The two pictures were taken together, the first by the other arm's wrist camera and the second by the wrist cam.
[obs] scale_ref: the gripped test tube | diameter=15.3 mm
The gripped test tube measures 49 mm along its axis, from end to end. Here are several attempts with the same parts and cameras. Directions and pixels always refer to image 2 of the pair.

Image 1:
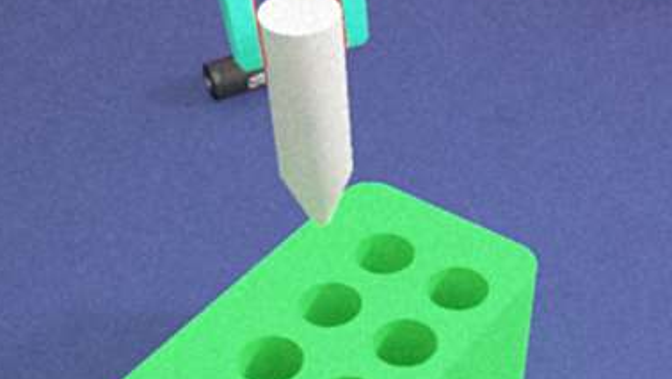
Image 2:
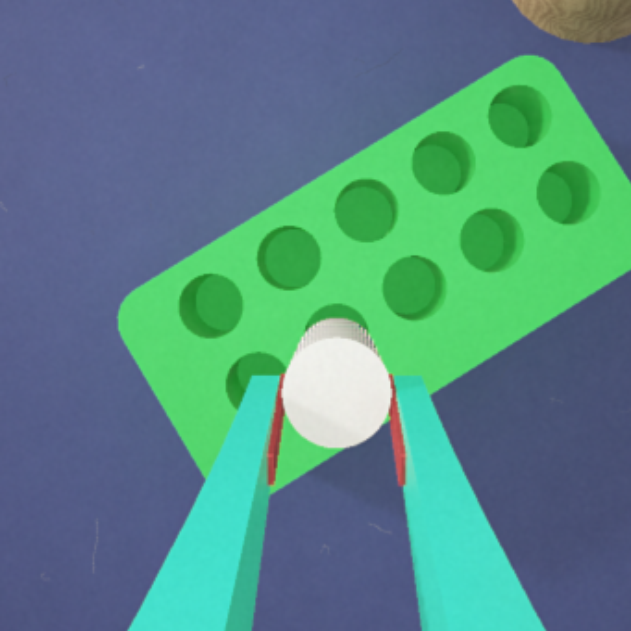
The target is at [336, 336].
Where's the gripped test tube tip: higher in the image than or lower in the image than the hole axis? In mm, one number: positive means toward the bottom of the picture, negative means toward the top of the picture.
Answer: 0
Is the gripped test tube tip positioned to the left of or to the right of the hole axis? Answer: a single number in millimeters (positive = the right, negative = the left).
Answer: 0
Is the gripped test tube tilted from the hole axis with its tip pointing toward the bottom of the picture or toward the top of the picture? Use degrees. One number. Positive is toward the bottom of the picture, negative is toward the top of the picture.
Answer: 0
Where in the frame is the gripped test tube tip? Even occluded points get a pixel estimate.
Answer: [336, 349]

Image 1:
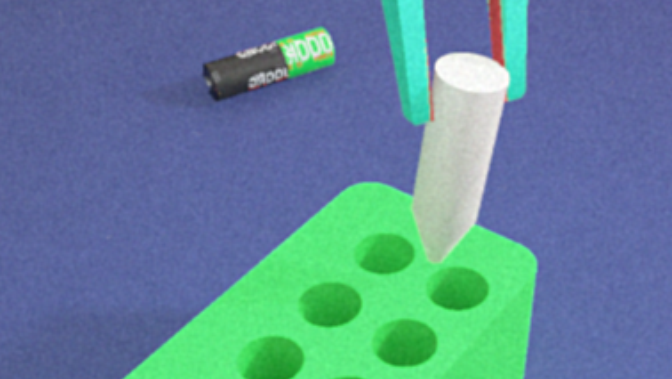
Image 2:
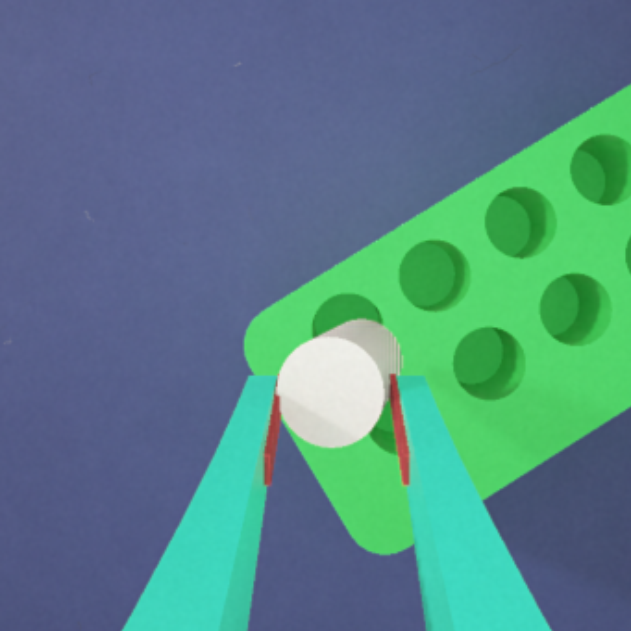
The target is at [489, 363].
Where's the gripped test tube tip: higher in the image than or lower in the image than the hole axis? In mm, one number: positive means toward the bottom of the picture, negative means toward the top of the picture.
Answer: -4
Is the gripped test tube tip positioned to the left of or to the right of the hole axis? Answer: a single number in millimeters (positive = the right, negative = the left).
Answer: -26
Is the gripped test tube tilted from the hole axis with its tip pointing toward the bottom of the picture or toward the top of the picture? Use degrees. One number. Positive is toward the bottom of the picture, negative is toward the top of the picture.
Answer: 0
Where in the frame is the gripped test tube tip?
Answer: [370, 351]

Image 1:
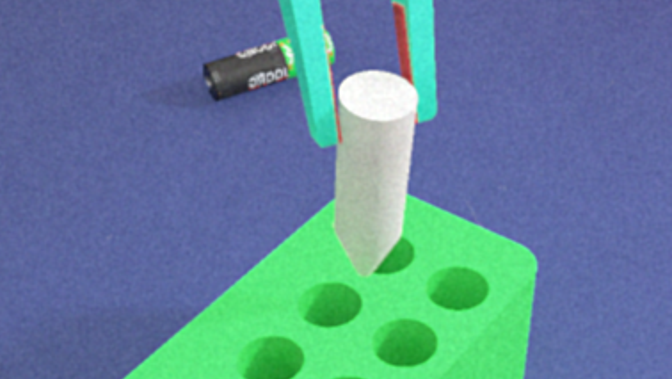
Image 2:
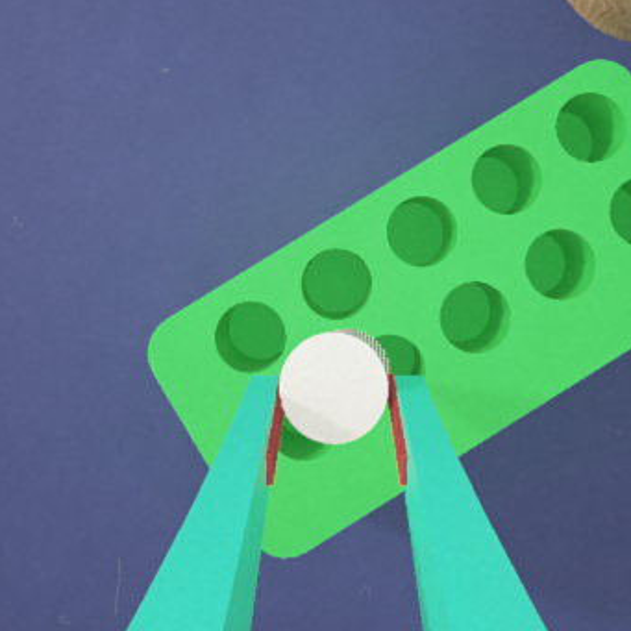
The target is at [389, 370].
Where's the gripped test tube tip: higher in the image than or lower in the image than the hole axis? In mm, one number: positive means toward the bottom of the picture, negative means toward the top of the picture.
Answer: -3
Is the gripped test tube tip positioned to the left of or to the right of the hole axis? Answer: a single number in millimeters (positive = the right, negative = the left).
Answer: -8
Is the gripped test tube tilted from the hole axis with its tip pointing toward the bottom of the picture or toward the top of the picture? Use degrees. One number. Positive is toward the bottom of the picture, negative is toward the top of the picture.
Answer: 5
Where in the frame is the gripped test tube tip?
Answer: [352, 364]

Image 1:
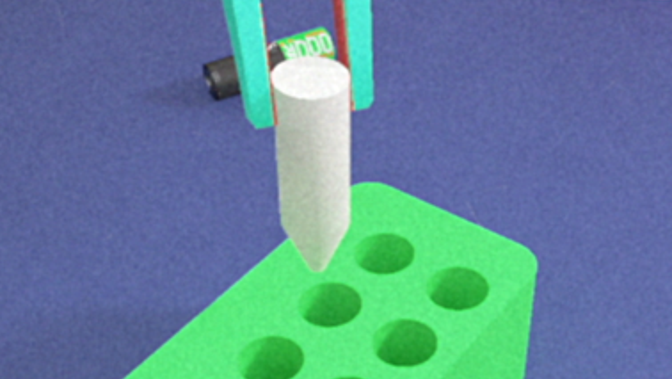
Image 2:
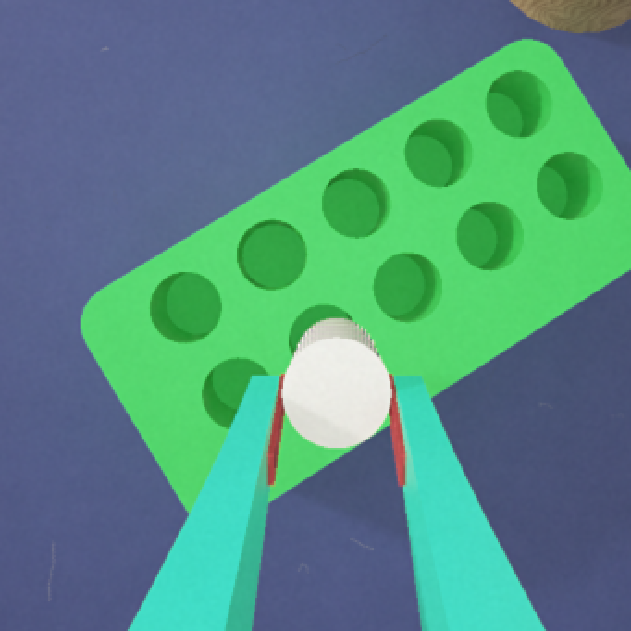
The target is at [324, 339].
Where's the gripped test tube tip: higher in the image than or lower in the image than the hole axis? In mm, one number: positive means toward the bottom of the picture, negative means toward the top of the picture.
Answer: 1
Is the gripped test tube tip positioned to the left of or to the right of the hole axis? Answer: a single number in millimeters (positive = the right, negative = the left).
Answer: 2
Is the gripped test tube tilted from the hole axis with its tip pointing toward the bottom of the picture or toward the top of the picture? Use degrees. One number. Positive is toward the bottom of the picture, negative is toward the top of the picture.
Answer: 0
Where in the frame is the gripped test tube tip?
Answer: [336, 349]
